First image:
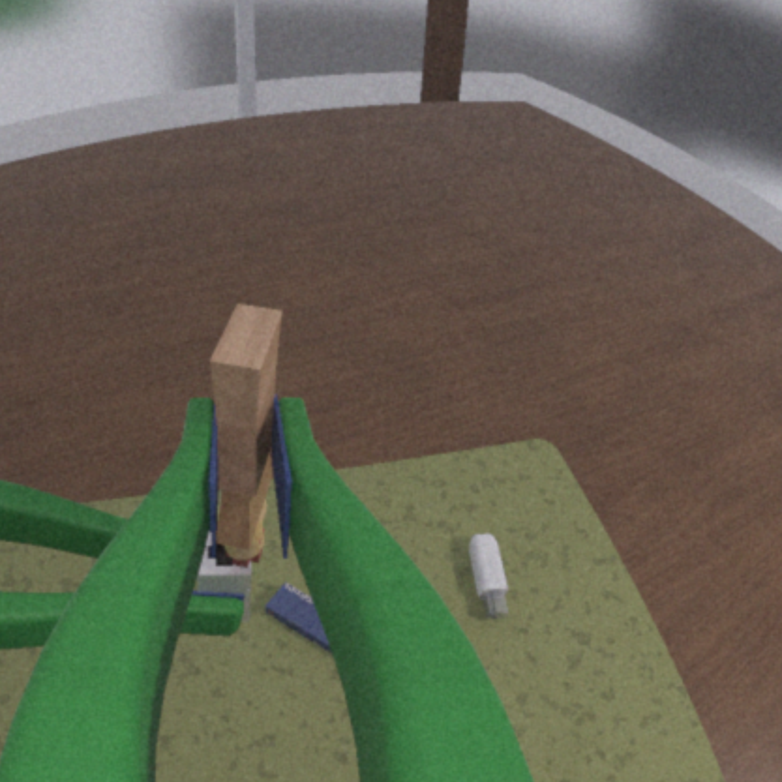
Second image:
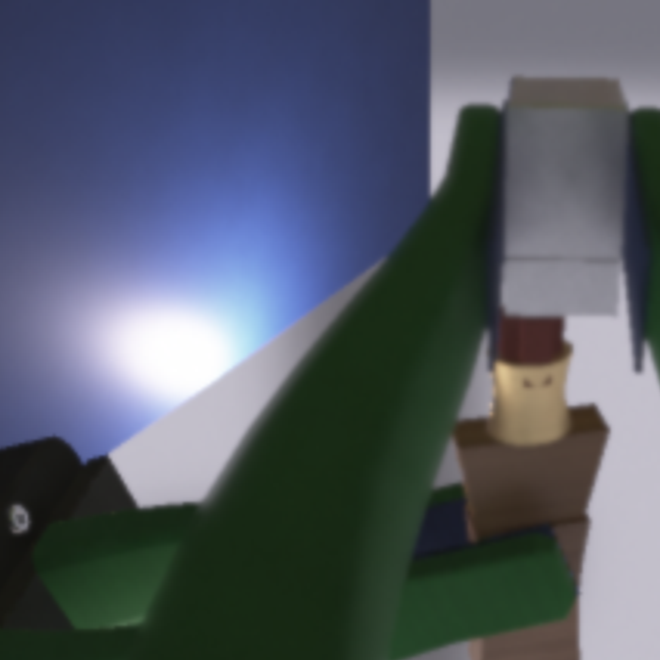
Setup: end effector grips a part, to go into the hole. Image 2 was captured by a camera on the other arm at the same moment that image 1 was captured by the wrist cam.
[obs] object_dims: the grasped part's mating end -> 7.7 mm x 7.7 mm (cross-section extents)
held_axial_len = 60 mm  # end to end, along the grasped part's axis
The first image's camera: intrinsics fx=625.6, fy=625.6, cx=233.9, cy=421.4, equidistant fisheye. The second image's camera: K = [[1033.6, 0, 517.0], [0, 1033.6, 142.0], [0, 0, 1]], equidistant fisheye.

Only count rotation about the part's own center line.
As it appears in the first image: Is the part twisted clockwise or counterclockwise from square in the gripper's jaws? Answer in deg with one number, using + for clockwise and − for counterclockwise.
+15
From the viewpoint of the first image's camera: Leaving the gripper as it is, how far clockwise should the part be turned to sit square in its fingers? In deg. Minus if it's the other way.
-15
